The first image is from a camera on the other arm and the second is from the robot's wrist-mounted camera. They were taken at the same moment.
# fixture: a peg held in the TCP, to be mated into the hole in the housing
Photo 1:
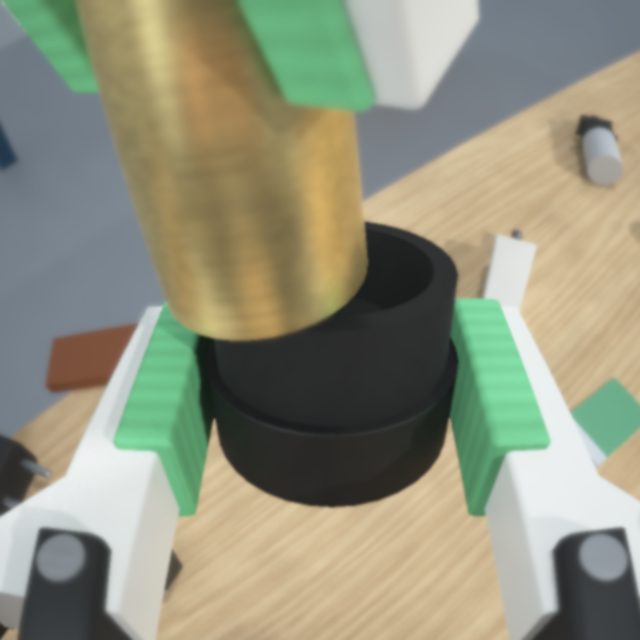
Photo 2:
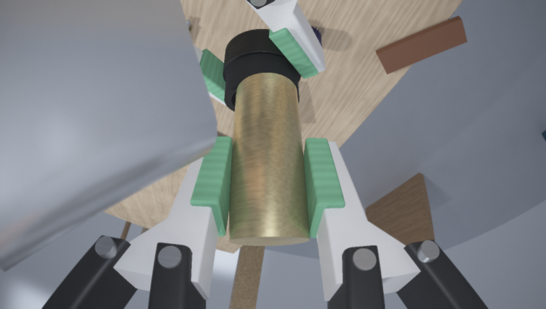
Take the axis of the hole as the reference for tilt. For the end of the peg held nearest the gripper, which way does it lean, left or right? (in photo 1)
left

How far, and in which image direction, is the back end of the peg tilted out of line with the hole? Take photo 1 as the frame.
7° to the left

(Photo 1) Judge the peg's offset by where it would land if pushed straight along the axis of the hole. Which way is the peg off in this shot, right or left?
It's off to the left.

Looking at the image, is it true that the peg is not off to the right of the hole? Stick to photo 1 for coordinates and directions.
Yes

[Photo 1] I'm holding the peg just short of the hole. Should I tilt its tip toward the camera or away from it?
Toward the camera.

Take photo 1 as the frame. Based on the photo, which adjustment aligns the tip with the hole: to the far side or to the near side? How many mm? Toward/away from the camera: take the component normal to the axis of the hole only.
6.5 mm to the far side

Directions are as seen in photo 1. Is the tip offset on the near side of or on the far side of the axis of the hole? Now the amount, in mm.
6.5 mm to the near side
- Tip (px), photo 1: (264, 270)
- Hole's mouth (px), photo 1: (332, 263)
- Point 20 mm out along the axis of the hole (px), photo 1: (332, 91)
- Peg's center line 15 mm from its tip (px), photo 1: (236, 135)
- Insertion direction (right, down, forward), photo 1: [0.00, 0.83, 0.55]
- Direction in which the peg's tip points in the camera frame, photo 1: [0.10, 0.74, 0.66]
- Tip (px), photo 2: (266, 94)
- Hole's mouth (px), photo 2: (261, 101)
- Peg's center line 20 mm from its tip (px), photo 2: (267, 143)
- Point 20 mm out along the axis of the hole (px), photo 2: (261, 150)
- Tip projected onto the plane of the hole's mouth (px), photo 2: (266, 88)
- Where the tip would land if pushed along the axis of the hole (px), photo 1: (265, 292)
